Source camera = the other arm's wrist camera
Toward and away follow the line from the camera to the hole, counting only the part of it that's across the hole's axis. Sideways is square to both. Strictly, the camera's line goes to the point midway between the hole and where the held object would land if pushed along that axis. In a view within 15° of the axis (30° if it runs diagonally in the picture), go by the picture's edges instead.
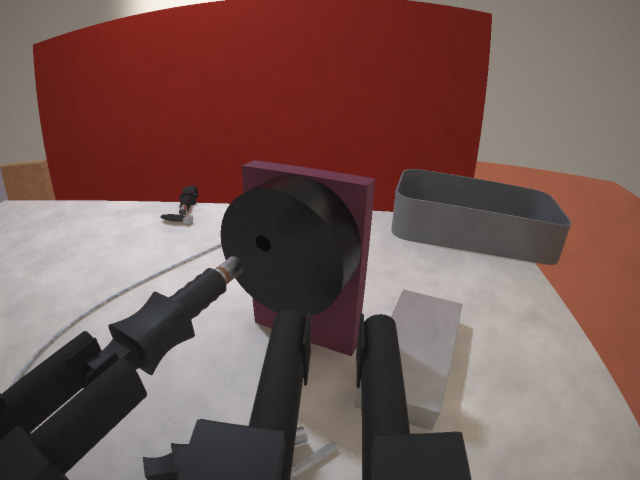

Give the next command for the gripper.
It's lined up and straight, so push it straight in.
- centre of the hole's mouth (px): (262, 243)
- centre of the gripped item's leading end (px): (236, 264)
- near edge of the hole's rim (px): (267, 239)
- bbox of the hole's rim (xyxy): [255, 235, 270, 251]
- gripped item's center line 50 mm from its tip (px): (178, 310)
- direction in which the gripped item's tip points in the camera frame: [0.43, -0.42, 0.80]
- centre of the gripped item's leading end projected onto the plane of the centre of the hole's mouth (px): (262, 243)
